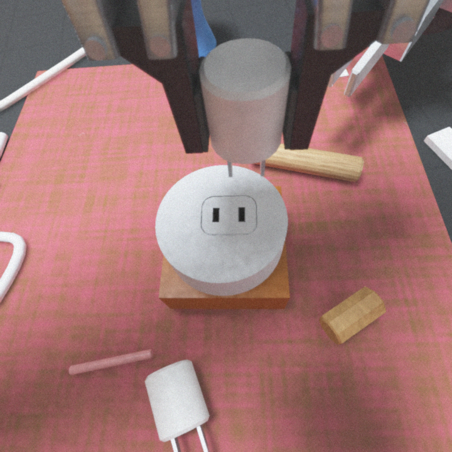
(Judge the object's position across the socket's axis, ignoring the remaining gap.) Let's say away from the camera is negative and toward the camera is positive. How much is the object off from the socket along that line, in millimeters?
-2.6 mm
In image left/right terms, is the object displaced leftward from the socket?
No
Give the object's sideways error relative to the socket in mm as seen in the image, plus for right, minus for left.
+9.2 mm
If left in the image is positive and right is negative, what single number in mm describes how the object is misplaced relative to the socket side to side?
-9.2 mm
